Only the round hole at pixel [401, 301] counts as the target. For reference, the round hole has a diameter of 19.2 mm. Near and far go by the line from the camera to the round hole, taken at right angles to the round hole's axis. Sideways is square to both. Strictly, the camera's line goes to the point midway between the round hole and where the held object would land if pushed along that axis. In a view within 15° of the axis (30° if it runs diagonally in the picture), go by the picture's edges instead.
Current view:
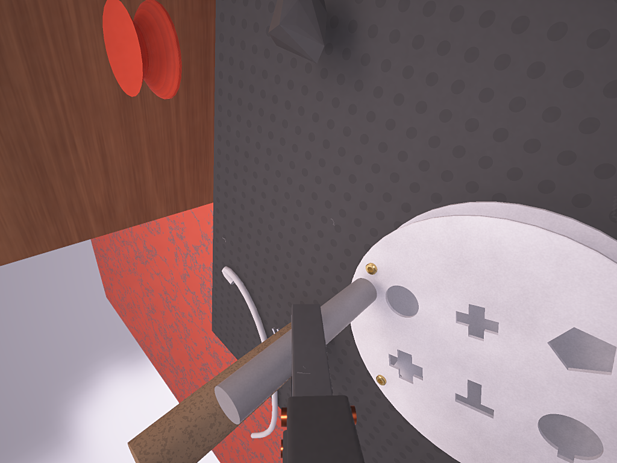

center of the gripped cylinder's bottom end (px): [364, 290]
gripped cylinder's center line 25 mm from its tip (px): [338, 312]
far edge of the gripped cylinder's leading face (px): [358, 297]
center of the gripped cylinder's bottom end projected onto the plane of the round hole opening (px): [370, 285]
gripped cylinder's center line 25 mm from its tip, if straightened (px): [338, 312]
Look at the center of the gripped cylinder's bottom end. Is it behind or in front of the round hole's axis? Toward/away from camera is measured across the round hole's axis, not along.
behind
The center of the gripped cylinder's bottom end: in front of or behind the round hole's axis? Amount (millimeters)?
behind, 8.6 mm
